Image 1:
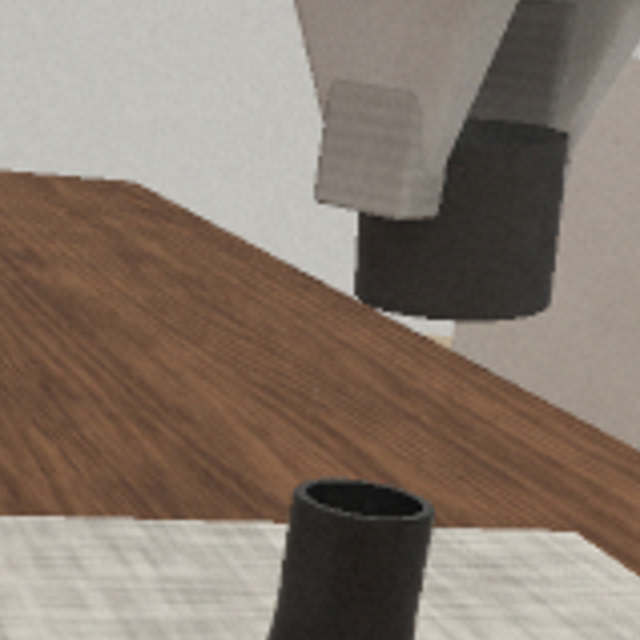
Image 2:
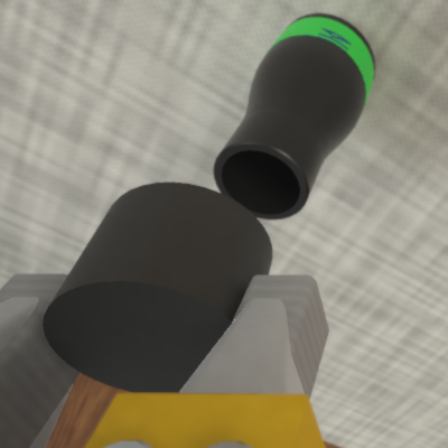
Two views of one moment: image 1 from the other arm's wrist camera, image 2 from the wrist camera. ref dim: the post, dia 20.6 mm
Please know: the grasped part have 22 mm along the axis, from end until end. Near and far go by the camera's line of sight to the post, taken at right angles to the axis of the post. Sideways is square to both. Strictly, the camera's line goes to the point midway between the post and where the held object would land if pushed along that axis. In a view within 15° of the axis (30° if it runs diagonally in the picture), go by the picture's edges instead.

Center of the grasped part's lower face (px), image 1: (451, 298)
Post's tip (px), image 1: (364, 498)
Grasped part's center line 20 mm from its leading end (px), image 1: (465, 143)
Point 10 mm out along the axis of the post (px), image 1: (375, 431)
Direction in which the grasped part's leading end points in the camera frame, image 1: [-0.02, 0.90, 0.44]
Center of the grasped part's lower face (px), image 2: (192, 243)
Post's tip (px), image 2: (261, 183)
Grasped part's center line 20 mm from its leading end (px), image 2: (153, 336)
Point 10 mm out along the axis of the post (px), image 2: (246, 210)
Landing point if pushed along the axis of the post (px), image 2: (249, 152)
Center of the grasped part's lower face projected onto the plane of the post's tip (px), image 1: (413, 513)

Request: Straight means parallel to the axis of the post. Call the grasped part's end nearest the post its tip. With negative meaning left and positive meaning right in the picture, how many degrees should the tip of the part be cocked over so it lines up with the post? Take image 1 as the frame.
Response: -4.9°

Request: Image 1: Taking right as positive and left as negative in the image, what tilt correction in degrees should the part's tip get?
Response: -4.9°

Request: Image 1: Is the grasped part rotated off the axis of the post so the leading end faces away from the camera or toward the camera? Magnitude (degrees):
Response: Away, 3.8 deg

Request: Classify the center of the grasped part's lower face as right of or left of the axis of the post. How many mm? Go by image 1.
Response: Right, 7.2 mm

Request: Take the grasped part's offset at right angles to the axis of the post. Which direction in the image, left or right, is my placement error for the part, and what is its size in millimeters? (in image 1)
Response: Right, 7.2 mm

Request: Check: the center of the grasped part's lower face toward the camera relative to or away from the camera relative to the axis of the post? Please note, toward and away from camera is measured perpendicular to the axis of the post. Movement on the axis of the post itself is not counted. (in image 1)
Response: Toward

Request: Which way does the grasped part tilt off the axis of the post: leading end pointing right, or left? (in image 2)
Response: Left

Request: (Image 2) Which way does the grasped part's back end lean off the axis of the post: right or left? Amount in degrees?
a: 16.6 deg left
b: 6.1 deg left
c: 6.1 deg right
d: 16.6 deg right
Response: c
